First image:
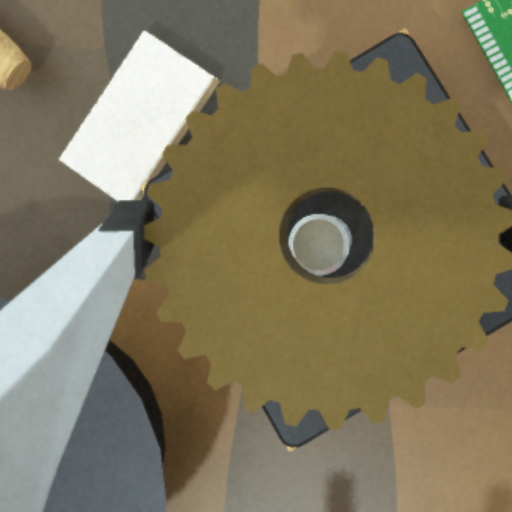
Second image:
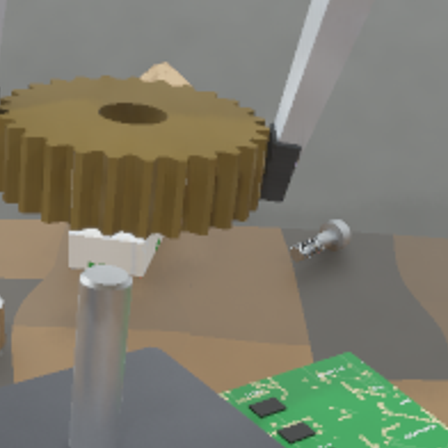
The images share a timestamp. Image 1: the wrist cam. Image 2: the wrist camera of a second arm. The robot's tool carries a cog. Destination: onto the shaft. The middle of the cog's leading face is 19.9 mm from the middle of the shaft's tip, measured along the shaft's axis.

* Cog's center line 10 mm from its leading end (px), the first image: [328, 235]
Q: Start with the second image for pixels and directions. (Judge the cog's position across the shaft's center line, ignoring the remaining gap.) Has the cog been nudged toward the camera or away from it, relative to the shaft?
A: Away from it
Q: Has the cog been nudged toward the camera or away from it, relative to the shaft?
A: Away from it
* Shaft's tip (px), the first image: [318, 244]
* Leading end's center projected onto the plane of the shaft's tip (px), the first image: [333, 232]
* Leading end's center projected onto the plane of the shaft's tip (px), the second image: [119, 270]
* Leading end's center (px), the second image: [126, 184]
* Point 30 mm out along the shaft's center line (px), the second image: [117, 141]
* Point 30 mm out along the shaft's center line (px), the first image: [309, 249]
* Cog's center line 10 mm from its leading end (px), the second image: [130, 139]
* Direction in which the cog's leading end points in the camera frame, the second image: [-0.08, 0.80, 0.60]
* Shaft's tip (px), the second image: [106, 274]
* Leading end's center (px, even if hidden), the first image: [330, 234]
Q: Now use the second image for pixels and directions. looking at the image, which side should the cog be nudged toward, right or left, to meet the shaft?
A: left
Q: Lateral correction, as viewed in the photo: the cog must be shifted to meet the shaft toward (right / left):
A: Left
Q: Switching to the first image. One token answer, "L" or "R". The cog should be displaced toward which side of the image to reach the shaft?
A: L
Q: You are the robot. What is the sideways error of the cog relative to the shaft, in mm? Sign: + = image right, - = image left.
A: +2.9 mm
